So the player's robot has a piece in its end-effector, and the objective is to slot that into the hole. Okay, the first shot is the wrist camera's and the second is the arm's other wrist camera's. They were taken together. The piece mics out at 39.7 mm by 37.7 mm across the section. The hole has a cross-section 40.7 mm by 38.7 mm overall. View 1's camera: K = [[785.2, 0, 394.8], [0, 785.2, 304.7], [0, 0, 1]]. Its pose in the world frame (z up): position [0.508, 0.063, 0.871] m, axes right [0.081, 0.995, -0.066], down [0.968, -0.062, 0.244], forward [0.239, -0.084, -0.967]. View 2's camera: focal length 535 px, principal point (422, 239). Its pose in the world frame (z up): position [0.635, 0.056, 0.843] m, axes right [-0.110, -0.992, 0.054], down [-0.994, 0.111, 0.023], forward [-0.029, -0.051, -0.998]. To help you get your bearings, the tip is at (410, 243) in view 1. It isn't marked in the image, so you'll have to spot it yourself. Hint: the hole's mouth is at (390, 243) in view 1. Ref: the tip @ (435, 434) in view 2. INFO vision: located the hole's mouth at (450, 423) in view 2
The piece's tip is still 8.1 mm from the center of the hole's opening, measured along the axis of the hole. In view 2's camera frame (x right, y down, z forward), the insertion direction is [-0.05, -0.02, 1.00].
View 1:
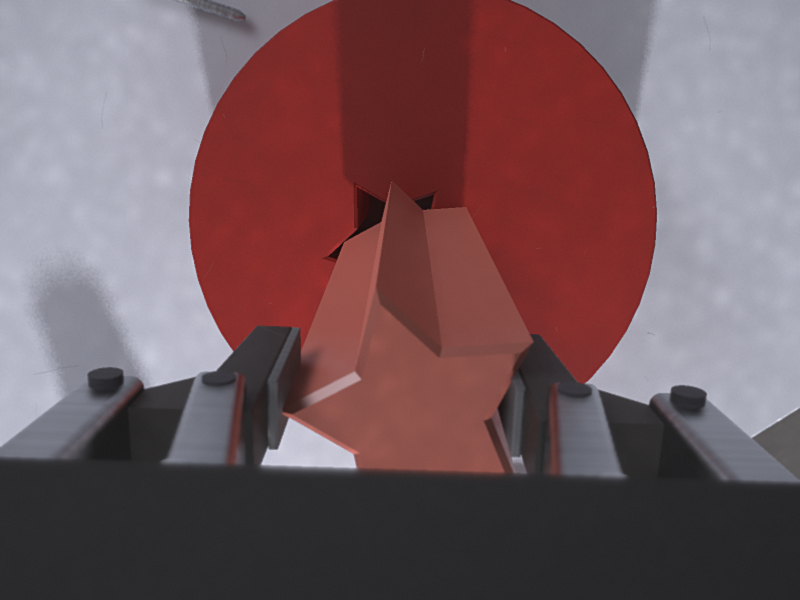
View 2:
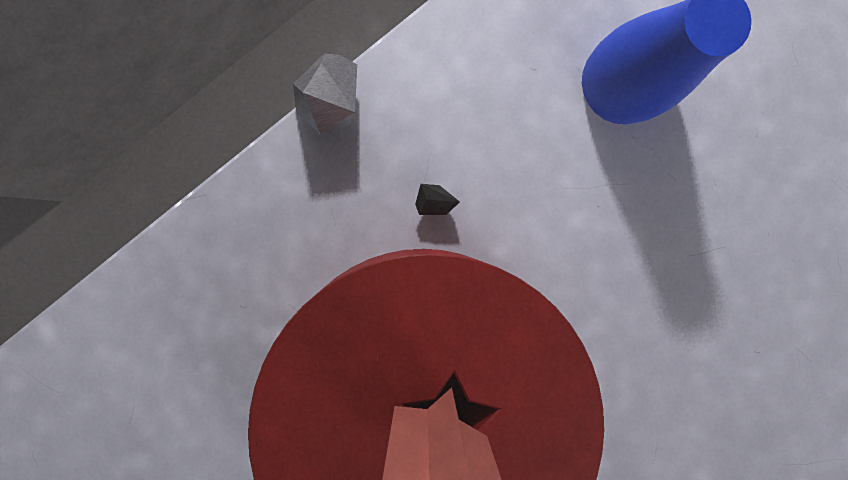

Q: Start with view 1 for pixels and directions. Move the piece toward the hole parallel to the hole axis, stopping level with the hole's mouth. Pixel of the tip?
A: (411, 239)

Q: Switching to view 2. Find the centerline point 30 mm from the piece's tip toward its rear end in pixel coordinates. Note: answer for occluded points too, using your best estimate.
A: (438, 465)

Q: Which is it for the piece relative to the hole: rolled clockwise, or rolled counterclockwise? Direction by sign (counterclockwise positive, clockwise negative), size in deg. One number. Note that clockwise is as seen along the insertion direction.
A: -14.3

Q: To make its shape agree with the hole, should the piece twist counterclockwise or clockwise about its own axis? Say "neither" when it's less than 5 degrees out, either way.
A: counterclockwise

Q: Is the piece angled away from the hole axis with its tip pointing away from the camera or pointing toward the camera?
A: away

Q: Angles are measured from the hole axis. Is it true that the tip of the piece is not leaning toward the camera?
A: Yes

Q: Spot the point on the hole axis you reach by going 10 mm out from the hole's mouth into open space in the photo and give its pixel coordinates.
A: (453, 432)

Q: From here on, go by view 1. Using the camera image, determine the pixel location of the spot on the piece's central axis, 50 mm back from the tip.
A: (411, 281)

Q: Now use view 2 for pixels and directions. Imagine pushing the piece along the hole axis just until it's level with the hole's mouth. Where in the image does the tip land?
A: (434, 427)

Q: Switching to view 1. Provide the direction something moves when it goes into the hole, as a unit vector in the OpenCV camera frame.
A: [0.07, -0.24, 0.97]

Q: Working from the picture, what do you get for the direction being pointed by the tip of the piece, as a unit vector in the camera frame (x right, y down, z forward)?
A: [0.01, -0.27, 0.96]

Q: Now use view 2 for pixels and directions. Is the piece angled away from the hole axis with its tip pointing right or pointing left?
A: right

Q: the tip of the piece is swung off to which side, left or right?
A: right

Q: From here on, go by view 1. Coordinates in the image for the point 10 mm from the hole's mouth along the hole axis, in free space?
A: (388, 249)

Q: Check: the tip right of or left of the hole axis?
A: right

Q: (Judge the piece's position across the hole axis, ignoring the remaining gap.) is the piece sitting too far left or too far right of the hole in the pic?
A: too far right
